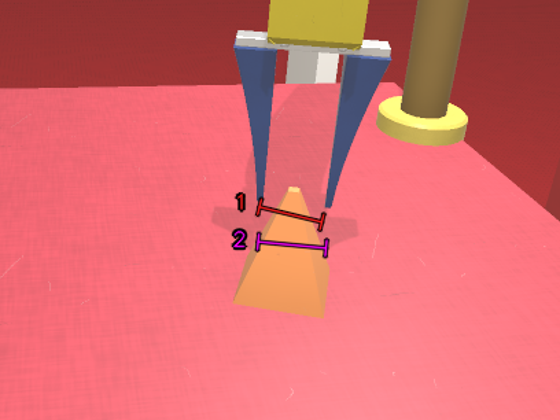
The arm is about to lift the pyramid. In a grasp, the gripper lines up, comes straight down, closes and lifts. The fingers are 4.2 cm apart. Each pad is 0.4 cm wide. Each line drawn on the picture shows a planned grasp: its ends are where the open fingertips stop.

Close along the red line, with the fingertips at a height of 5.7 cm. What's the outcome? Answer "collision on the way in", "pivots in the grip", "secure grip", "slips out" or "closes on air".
secure grip
